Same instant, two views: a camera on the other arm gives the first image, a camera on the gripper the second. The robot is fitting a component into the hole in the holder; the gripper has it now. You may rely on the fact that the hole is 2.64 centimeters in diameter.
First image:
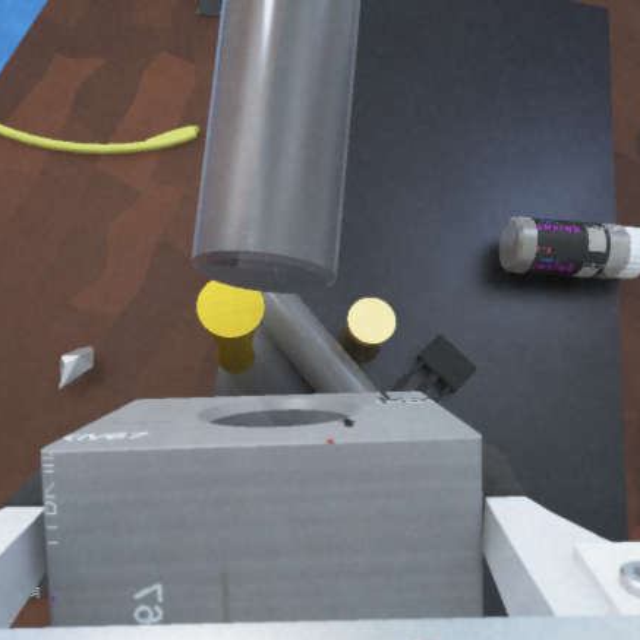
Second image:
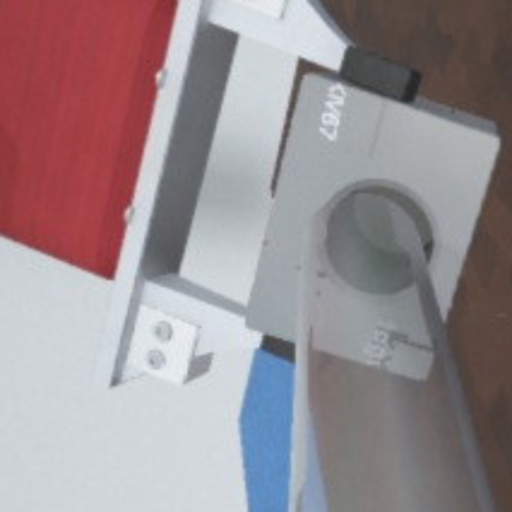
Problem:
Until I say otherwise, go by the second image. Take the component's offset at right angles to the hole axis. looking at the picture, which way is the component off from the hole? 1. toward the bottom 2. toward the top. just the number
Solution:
2
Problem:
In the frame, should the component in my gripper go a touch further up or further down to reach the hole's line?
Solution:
down
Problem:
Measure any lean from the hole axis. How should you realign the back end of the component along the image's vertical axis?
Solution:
Tilt it up
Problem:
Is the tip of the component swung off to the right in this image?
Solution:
No.
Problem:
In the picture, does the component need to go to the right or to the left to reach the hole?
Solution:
It needs to go to the right.
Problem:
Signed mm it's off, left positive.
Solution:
1.0 mm
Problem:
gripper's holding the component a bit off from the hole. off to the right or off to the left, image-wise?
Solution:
to the left
